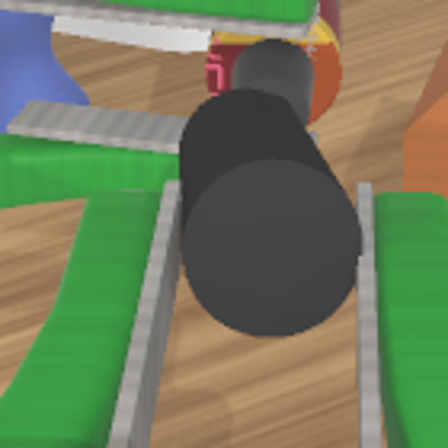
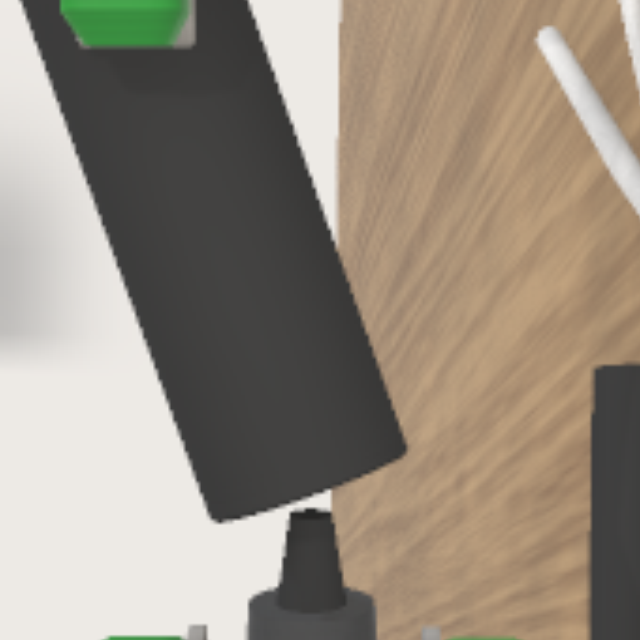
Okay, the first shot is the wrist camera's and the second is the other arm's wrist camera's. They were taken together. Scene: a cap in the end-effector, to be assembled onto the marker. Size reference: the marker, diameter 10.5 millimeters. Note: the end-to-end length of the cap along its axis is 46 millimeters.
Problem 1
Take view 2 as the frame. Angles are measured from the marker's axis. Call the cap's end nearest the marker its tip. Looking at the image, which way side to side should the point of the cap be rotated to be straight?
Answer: Left
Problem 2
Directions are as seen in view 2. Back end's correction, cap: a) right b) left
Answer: a
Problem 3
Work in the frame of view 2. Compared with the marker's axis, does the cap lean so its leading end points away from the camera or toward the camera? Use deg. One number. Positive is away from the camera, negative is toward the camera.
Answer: -8
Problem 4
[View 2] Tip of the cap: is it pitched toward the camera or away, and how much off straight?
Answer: Toward, 8°
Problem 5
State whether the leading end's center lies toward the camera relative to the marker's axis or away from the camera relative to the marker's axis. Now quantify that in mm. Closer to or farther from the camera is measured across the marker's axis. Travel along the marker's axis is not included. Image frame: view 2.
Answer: 2.8 mm toward
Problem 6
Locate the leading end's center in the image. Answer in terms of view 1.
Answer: x=243, y=152
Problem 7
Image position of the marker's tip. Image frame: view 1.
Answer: x=268, y=140
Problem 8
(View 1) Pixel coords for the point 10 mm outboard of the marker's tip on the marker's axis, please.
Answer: x=265, y=184
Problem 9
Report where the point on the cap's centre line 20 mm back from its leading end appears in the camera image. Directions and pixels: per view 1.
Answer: x=254, y=186
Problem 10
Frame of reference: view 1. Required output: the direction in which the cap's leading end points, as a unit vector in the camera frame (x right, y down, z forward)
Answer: [-0.11, -0.09, 0.99]
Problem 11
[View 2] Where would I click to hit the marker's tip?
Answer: x=311, y=514
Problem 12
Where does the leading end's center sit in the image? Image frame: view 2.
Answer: x=310, y=486
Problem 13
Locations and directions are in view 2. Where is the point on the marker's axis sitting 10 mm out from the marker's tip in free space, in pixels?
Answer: x=309, y=379
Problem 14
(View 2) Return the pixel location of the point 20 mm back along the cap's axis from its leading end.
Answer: x=214, y=221
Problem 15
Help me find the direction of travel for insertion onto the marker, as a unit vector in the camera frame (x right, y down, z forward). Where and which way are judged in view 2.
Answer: [0.00, 0.98, 0.19]
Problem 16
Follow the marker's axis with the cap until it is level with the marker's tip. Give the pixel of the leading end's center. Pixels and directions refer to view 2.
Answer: x=310, y=523
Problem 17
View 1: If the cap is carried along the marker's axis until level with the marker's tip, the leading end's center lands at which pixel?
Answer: x=245, y=141
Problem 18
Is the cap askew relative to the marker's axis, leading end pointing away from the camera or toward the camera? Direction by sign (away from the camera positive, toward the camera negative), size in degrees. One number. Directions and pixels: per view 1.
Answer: 20
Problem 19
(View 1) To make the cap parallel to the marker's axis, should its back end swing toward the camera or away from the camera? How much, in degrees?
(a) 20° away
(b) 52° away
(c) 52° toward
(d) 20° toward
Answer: a
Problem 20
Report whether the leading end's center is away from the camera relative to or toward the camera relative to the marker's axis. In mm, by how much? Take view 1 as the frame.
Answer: 0.4 mm away
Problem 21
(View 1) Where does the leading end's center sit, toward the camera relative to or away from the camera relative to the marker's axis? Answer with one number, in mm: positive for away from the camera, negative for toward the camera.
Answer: 0.4
